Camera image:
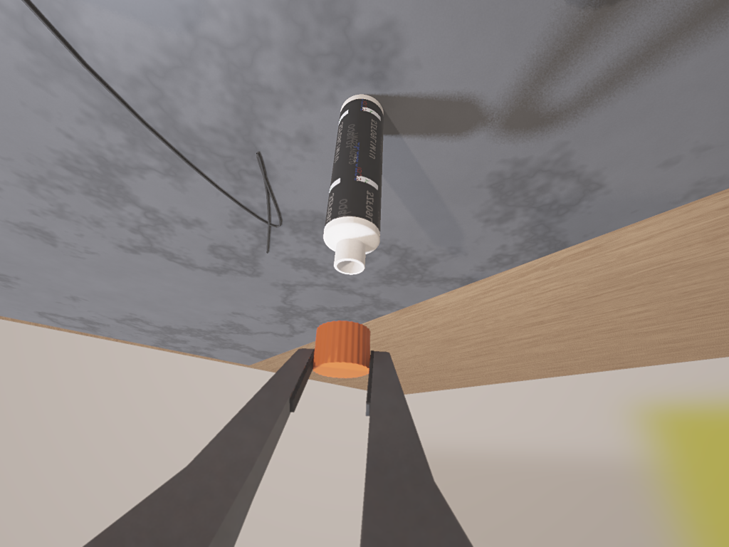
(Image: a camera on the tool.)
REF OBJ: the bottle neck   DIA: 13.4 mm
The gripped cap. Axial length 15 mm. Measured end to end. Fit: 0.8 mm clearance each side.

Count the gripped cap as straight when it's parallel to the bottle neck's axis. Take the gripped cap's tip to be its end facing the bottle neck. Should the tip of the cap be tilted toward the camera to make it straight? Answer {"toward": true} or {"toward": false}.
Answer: {"toward": true}

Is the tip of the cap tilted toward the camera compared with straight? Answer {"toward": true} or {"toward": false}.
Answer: {"toward": false}

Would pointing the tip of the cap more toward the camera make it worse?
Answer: No
